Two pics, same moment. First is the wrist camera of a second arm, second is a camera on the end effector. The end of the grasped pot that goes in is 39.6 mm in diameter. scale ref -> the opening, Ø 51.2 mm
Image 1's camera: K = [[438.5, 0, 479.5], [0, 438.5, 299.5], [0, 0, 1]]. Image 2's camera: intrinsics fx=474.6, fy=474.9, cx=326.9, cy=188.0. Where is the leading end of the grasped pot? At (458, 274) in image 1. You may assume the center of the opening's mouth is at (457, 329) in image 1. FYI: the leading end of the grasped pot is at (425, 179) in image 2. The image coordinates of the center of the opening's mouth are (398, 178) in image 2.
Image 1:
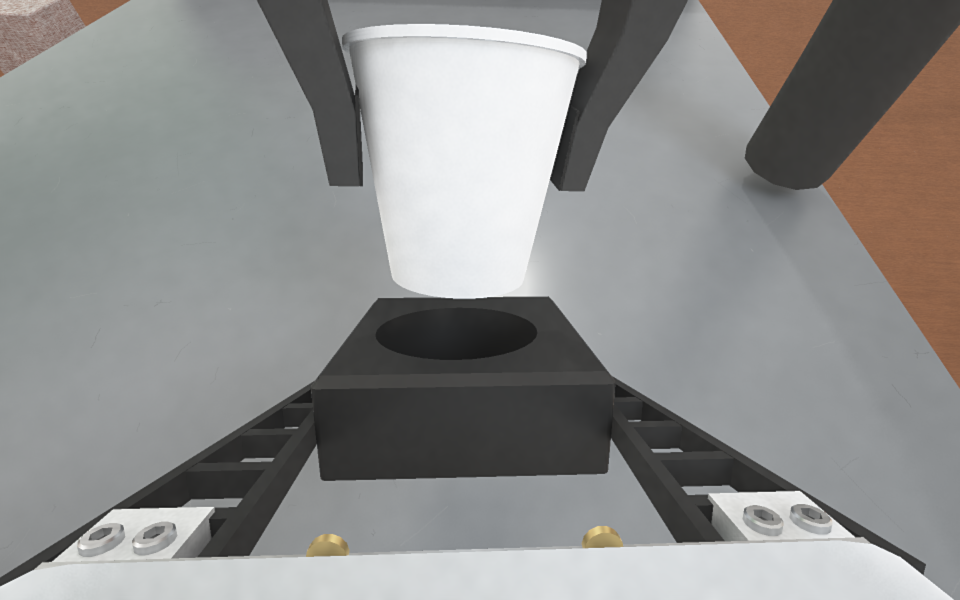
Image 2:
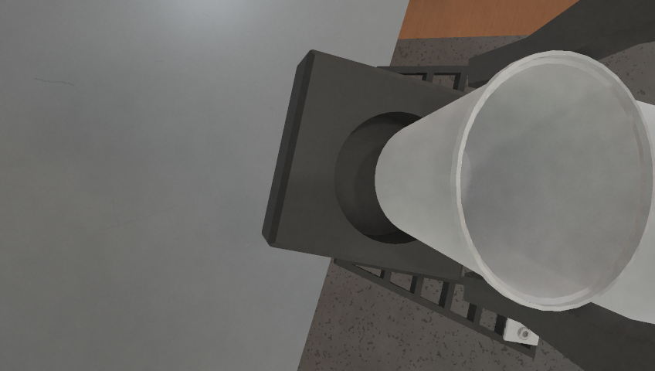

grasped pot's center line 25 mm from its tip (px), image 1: (461, 190)
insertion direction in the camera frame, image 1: [0.00, 0.97, 0.25]
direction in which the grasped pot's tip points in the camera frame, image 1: [-0.05, 0.93, 0.37]
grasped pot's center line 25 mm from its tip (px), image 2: (470, 180)
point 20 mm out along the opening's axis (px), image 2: (419, 179)
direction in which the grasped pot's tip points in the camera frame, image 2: [-0.35, -0.02, 0.94]
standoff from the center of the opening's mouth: 1.84 cm
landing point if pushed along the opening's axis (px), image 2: (405, 178)
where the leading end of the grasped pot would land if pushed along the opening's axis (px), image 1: (459, 332)

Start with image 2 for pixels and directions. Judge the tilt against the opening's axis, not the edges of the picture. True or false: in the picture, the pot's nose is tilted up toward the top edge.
False

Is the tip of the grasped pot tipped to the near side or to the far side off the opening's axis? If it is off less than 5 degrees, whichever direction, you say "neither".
near side

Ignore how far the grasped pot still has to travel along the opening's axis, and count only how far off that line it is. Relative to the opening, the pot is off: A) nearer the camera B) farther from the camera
B
